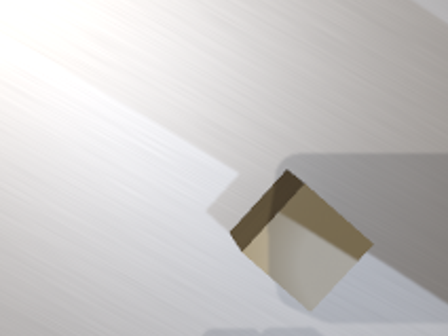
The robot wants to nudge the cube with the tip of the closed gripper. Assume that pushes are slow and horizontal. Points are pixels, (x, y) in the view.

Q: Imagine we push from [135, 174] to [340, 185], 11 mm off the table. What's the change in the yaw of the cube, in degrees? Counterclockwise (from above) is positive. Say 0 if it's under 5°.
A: -47
